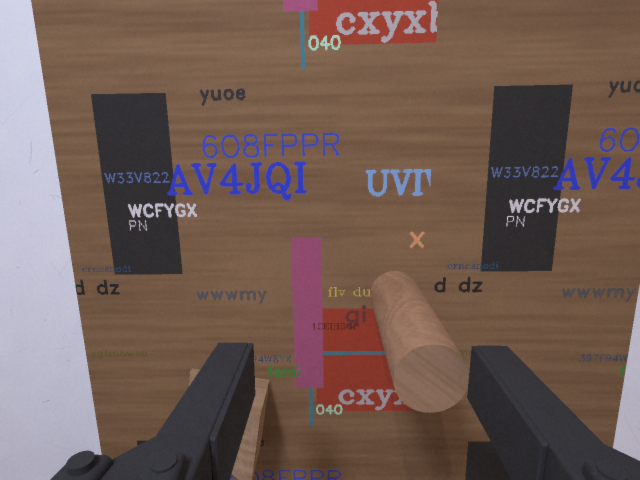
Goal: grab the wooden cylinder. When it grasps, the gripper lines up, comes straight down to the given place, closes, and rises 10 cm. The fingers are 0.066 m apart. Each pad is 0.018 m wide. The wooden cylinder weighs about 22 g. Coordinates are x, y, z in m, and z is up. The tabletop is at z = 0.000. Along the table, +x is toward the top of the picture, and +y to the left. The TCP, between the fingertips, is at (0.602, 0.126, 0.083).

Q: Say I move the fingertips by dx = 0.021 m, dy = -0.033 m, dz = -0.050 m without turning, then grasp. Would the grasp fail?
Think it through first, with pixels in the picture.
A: Open fingertips: (352, 260) and (513, 261)
Their height above the table: 0.033 m
Way in: clear.
Between the pads: nothing. They close 0.006 m to the side of it.
Answer: Yes

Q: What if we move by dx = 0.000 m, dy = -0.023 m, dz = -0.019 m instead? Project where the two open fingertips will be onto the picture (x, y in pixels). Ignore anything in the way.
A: (328, 341) and (517, 344)

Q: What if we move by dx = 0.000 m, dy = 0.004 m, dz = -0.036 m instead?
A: (261, 320) and (428, 322)

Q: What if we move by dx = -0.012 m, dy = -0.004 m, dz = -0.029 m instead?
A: (280, 358) and (452, 360)

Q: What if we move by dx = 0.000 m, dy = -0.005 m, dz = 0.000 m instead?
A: (271, 369) and (486, 372)

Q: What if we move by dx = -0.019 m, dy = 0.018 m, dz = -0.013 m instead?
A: (212, 397) and (400, 400)

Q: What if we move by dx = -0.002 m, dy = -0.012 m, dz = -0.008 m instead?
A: (293, 363) and (496, 365)

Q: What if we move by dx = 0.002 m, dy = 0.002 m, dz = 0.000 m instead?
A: (247, 363) and (461, 366)
